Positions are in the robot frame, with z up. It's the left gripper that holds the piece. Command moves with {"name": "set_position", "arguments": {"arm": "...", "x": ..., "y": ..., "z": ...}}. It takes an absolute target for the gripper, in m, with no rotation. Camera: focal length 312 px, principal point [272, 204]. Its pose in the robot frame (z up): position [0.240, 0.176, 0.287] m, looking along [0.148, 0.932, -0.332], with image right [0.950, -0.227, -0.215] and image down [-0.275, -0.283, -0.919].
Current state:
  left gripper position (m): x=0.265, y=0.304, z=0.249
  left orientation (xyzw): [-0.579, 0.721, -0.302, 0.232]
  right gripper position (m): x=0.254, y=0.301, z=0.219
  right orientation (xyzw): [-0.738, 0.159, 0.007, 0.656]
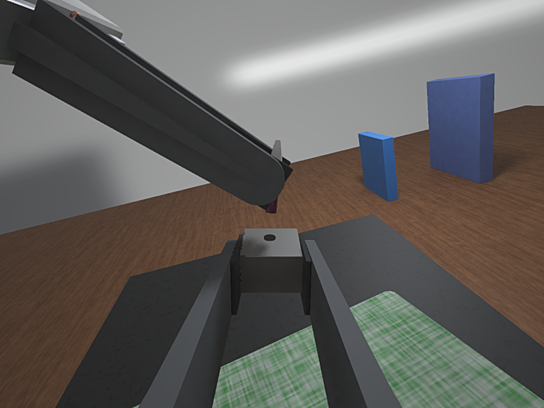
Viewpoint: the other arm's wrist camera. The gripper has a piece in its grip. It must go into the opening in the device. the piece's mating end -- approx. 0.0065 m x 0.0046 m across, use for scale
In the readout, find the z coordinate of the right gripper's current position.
0.219
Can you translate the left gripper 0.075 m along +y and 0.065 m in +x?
{"name": "set_position", "arguments": {"arm": "left", "x": 0.330, "y": 0.379, "z": 0.249}}
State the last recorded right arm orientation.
[-0.738, 0.159, 0.007, 0.656]
